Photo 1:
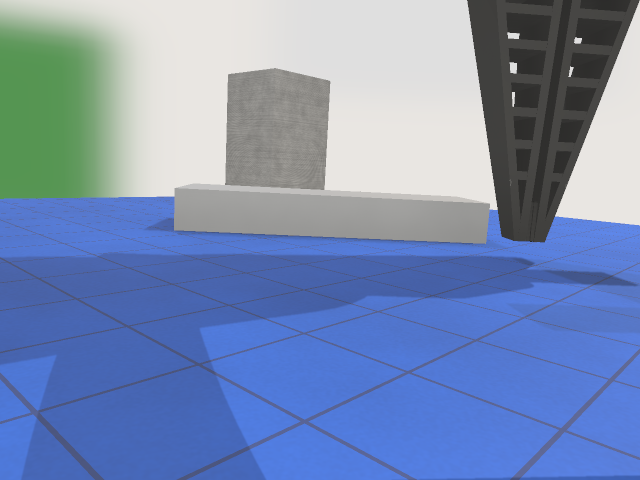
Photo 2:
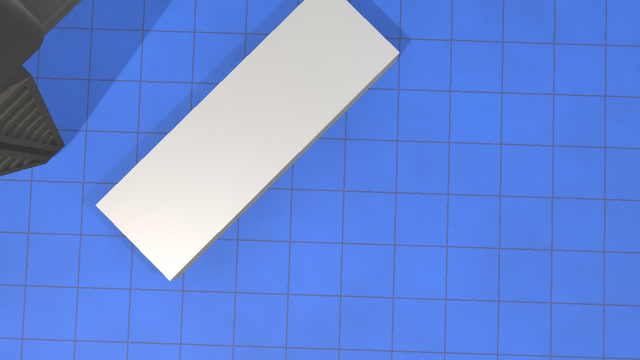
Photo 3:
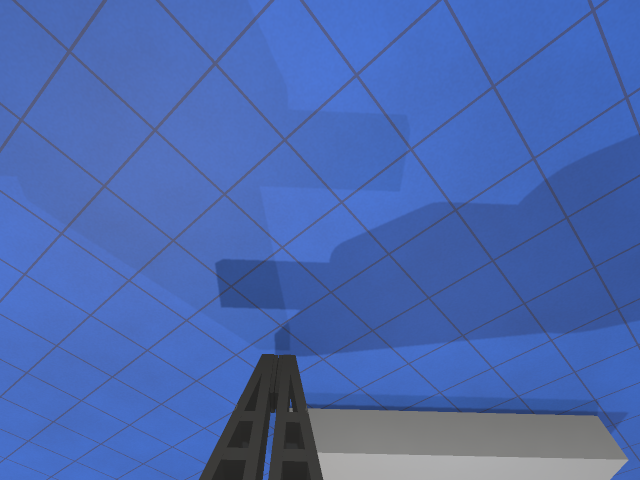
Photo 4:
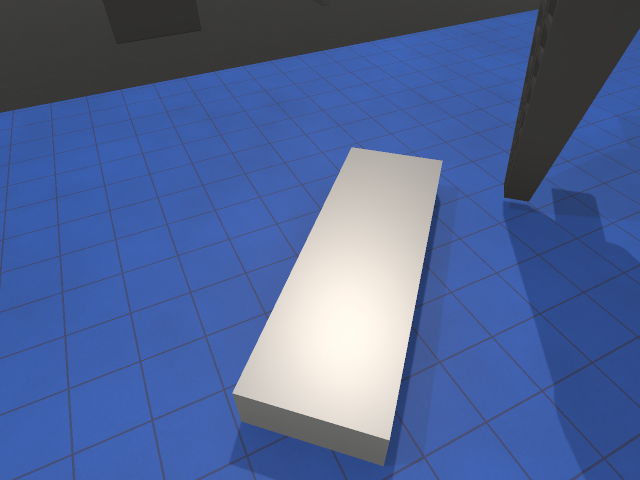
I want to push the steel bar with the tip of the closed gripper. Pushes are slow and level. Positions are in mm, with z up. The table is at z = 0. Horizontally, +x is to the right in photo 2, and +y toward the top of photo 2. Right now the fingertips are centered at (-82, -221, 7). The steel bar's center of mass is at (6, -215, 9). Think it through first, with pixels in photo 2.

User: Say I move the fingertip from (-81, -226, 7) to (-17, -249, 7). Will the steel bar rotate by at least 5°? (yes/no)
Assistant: Center of mass: (250, 131)
Path: (48, 156) to (196, 210)
Looking along the push, its line passes 40 mm right of the center of mass.
Pushing on the right turns it counterclockwise.
Answer: yes
